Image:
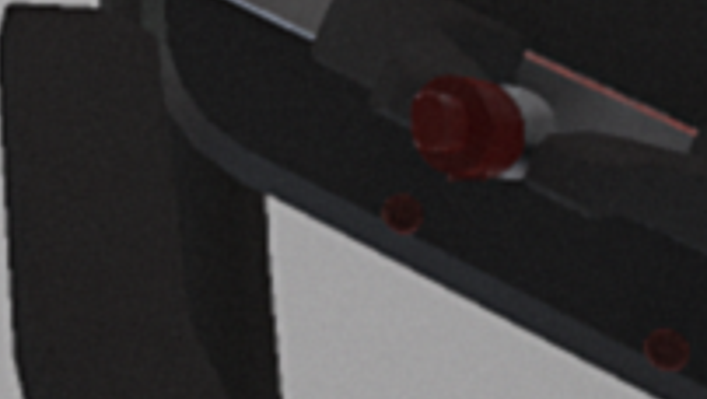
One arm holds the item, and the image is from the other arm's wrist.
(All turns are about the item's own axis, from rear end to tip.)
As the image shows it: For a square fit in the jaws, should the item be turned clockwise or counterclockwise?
clockwise
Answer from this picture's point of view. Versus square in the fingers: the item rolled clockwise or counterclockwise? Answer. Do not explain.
counterclockwise
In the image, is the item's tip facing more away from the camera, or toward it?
toward
